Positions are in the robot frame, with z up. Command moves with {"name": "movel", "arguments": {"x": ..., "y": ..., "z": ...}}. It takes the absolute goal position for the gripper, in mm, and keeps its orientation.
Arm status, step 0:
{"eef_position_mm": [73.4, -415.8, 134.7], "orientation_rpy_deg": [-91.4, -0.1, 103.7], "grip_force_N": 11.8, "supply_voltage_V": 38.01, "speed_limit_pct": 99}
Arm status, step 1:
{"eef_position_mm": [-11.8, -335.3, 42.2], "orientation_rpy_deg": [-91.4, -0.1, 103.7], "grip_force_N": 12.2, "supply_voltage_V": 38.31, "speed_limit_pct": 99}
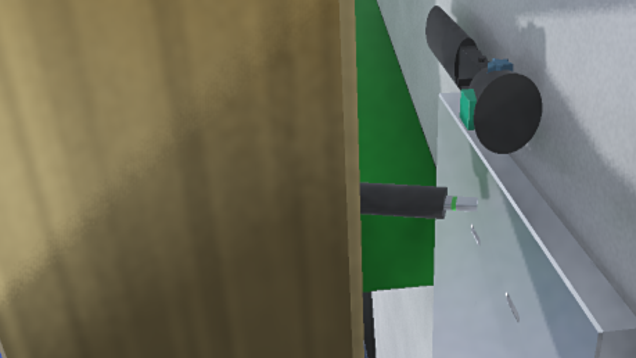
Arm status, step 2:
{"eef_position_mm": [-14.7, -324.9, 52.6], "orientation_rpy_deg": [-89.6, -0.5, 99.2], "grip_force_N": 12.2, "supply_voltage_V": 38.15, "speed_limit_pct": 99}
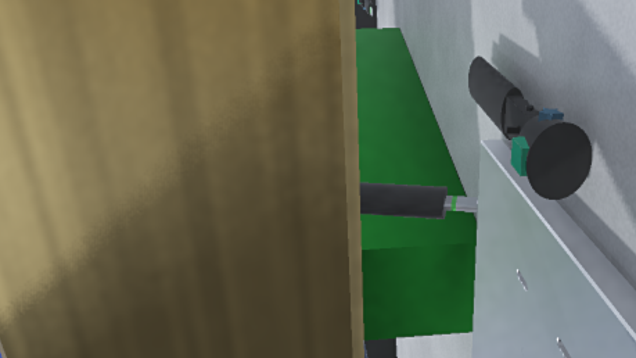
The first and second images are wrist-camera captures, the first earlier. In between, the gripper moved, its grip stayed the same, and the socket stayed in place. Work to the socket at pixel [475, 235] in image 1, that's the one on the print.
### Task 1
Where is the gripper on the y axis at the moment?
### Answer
-324.9 mm
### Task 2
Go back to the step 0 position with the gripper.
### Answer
{"name": "movel", "arguments": {"x": 73.4, "y": -415.8, "z": 134.7}}
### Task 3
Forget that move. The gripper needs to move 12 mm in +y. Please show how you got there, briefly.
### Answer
Now at [-14.7, -324.9, 52.6]
Move by [0.0, 12.0, 0.0]
x: -14.7 + 0.0 = -14.7
y: -324.9 + 12.0 = -312.9
z: 52.6 + 0.0 = 52.6
Answer: {"name": "movel", "arguments": {"x": -14.7, "y": -312.9, "z": 52.6}}
